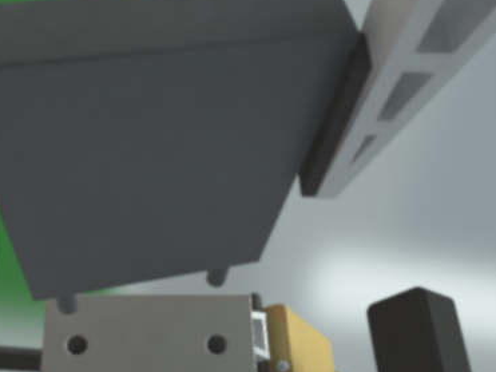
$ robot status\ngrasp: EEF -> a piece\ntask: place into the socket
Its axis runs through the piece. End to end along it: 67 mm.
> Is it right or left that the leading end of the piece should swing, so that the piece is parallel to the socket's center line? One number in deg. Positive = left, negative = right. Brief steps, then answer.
Leading end at [143, 292]
50 mm back along its center line: [151, 131]
If it were straight, that would be at [133, 131]
The difference has a component of 17.8 px right
At about 7.15 px/mm, that's 17.8 / 7.15 = 2.5 mm
Its rear end leans asin(2.5 / 50) = 3° that way, so its leading end points left
So: -3

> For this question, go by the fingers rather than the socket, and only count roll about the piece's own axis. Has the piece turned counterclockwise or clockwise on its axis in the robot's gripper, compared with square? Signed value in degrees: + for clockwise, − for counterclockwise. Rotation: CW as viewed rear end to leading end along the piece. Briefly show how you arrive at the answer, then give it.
Across its leading end, its midline runs from [58, 308] to [224, 278]
Square in the fingers, that would run from [57, 291] to [227, 293]
So it's rolled about 12° counterclockwise
So: -12

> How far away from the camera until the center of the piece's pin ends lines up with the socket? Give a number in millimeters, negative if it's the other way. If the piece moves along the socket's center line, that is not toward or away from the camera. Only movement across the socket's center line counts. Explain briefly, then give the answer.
Leading end at [143, 292], socket at [146, 344]
Gap along the axis ≈ 12.6 mm
Pushed straight in, it lands at [145, 315]
Its miss has a component of 29.2 px away from the camera
Scale that way ≈ 3.73 px/mm
Offset = 29.2 / 3.73 = 7.8 mm
So: -7.8

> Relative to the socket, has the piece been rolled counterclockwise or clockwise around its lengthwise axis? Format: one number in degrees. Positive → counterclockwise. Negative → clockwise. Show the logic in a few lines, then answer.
Across its leading end, its midline runs from [58, 308] to [224, 278]
Matched to the socket, that would run from [57, 290] to [227, 294]
So it's rolled about 13° counterclockwise
So: 13
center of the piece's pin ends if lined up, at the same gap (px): [145, 324]
